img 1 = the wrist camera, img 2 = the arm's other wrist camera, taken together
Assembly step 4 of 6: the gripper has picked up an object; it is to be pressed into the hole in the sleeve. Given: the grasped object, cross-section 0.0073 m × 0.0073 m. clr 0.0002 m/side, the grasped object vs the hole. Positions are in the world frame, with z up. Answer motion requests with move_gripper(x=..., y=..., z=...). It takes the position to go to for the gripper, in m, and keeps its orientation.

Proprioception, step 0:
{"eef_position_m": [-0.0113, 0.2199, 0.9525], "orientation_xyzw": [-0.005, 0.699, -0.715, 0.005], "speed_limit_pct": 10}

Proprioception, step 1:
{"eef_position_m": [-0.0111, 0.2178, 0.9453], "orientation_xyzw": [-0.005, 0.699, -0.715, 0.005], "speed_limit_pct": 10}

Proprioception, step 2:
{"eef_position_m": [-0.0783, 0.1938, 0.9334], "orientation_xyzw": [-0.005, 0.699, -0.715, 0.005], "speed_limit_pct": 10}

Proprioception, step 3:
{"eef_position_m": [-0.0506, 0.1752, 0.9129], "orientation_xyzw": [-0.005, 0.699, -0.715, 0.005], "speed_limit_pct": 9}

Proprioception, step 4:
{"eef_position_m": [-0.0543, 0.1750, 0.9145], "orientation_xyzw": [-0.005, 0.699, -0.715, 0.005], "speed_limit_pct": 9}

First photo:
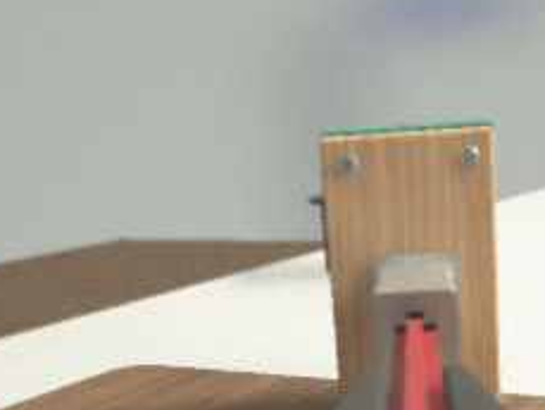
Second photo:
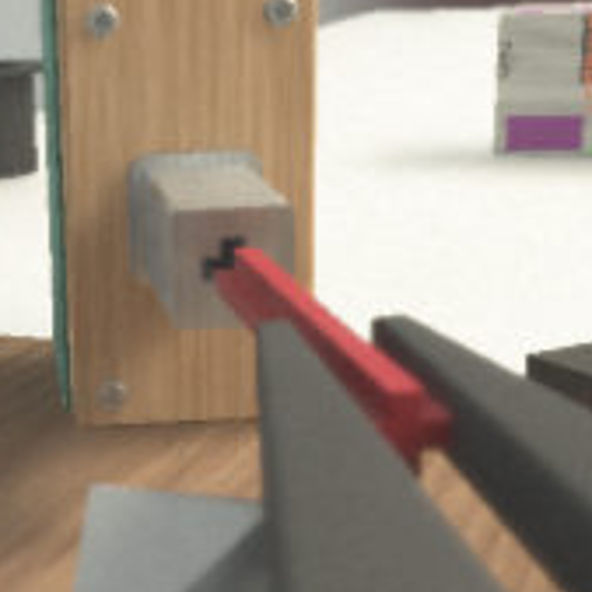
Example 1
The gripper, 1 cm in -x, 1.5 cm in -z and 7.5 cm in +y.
move_gripper(x=-0.0643, y=0.2500, z=0.8995)

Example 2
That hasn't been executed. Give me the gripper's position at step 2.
[-0.0783, 0.1938, 0.9334]
